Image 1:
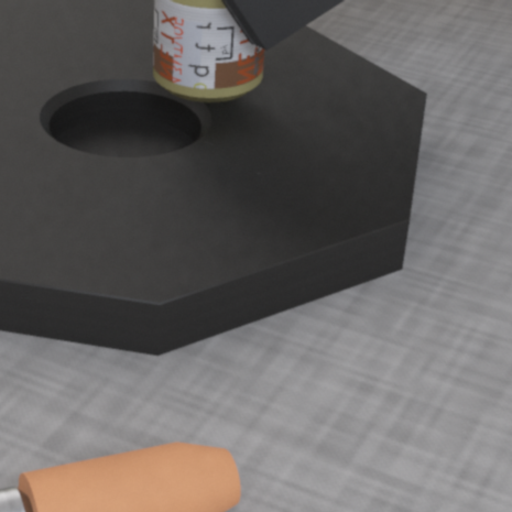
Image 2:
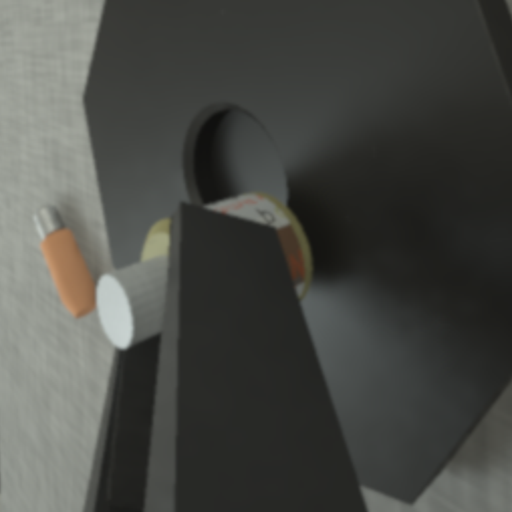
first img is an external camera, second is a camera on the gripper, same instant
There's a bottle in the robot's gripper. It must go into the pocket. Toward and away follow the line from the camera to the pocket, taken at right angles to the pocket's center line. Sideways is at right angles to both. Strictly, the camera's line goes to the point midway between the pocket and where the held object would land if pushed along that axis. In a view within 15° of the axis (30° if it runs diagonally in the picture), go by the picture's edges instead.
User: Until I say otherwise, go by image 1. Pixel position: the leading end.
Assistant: (207, 81)
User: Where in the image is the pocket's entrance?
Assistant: (125, 116)
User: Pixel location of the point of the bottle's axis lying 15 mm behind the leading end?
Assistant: (210, 17)
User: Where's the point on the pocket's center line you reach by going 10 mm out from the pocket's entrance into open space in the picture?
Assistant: (126, 73)
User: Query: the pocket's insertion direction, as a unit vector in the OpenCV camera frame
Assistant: [0.01, 0.84, 0.54]
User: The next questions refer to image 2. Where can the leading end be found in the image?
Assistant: (273, 246)
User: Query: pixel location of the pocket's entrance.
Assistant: (229, 177)
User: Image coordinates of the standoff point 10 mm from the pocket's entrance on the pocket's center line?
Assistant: (197, 186)
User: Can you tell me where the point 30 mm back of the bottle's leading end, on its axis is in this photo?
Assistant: (159, 292)
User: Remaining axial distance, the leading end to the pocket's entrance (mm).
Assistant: 3.7 mm
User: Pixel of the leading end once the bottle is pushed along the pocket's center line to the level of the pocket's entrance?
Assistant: (285, 241)
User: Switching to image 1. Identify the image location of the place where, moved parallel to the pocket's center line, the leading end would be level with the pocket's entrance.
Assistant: (206, 97)
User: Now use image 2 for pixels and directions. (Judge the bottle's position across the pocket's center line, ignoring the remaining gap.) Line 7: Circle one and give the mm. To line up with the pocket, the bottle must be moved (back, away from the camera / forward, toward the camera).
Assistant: Back, away from the camera, 10.7 mm
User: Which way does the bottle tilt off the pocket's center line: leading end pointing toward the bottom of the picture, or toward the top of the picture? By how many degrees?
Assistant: down, 1 deg
